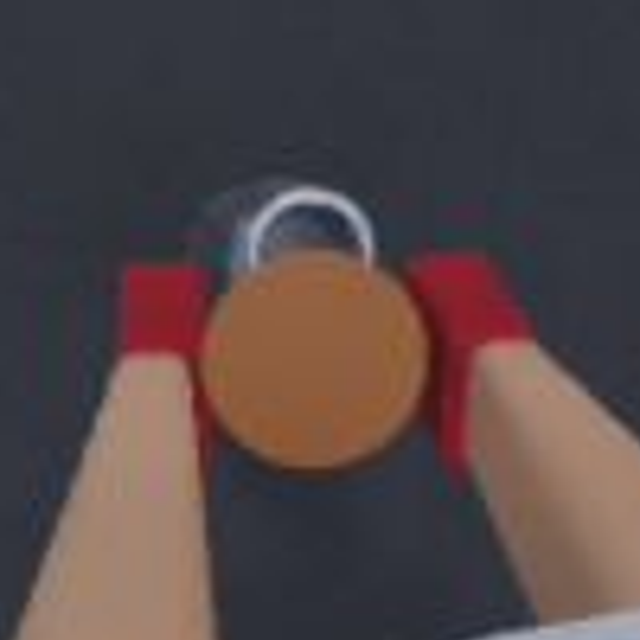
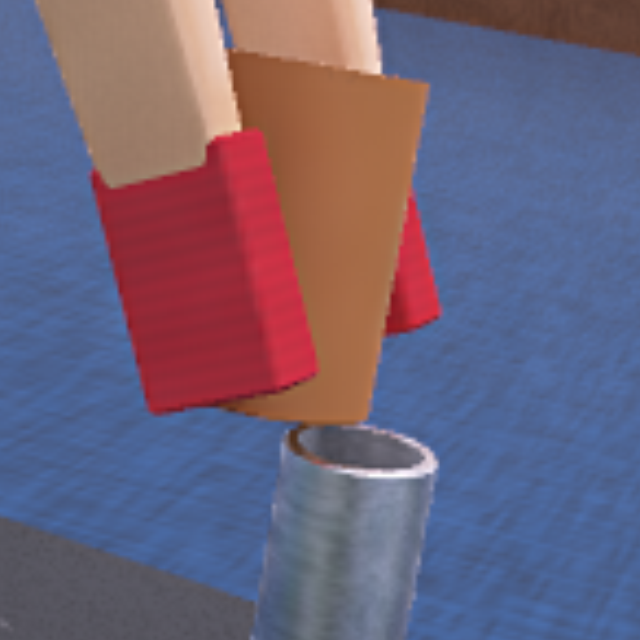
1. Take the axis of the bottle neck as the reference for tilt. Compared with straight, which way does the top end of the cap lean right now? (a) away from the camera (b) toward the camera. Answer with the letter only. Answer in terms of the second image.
a
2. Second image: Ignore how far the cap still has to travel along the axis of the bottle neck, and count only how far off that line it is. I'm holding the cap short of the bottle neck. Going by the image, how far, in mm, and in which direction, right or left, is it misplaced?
9.2 mm, left
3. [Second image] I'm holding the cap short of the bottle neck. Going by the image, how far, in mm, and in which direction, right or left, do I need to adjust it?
9.2 mm, right
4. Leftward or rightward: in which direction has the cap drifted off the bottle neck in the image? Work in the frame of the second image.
Leftward
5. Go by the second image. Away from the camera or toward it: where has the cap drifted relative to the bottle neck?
Away from it
